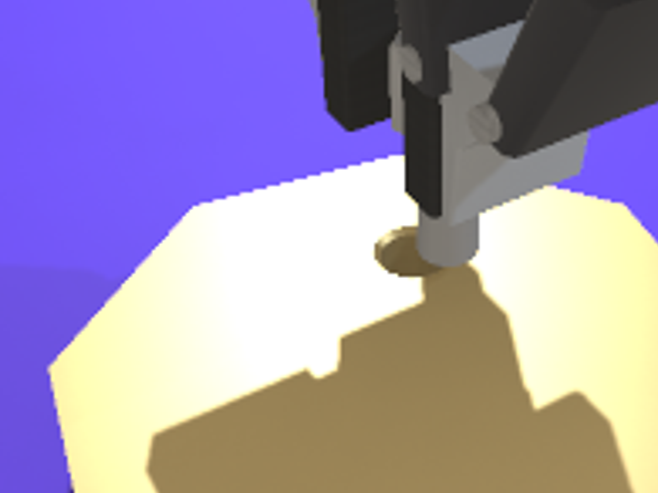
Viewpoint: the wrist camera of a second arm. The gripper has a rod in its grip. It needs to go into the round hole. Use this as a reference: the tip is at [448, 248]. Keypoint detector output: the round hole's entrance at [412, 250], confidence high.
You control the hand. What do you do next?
Move the rod 5.6 mm left and 3.0 mm farther from the camera. Then push it straight in.
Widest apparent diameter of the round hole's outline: 65 px
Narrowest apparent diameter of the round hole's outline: 43 px
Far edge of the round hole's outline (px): [413, 229]
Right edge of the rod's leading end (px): [476, 248]
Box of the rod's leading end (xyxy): [420, 231, 475, 266]
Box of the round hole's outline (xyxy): [380, 229, 445, 272]
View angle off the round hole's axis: 49°
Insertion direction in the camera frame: [0.00, 0.80, 0.60]
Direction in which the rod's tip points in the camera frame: [0.01, 0.82, 0.57]
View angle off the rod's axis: 50°
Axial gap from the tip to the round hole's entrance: 3.1 mm
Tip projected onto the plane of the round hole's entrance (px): [448, 263]
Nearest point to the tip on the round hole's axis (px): [412, 236]
